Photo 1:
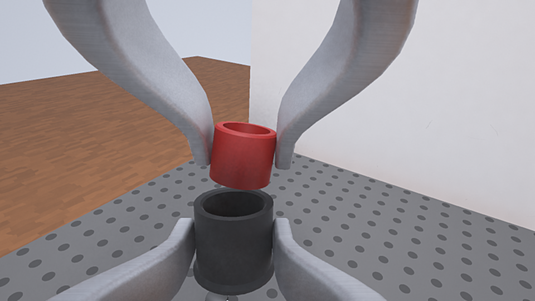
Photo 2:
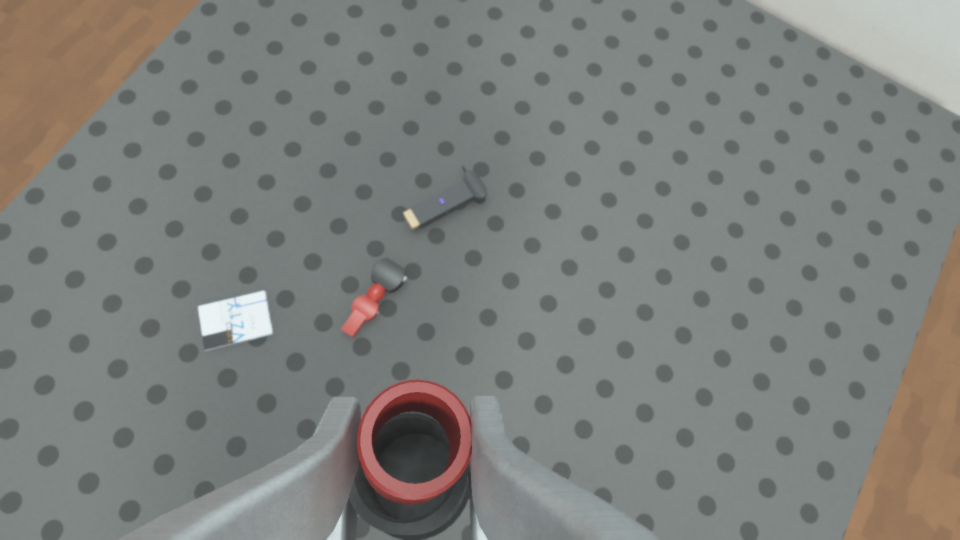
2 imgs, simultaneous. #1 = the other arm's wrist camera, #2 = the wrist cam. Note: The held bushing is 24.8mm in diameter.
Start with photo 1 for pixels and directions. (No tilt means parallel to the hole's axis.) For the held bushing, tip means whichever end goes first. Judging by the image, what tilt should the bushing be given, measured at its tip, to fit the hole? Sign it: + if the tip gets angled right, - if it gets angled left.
8°
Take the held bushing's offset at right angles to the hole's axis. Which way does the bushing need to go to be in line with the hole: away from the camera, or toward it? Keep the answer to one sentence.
It needs to go toward the camera.
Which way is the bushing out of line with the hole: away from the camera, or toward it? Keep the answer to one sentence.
It is out of line away from the camera.
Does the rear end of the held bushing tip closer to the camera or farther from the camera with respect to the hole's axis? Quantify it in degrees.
Closer, 1°
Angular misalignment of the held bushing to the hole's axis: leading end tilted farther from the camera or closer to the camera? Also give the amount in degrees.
Farther, 1°
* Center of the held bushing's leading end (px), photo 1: (239, 177)
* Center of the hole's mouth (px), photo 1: (234, 201)
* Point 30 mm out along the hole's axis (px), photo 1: (233, 129)
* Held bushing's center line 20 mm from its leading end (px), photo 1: (246, 130)
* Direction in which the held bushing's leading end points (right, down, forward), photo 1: [-0.16, 0.95, 0.28]
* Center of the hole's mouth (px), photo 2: (406, 465)
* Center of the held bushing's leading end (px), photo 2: (411, 450)
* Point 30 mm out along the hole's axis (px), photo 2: (392, 448)
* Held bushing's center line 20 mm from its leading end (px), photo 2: (416, 436)
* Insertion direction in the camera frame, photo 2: [-0.03, 0.44, 0.90]
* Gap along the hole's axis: 10 mm
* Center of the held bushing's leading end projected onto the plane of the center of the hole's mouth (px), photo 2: (415, 455)
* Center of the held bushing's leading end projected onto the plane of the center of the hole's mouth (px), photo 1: (239, 198)
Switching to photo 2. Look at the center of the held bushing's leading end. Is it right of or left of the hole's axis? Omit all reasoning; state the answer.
Right
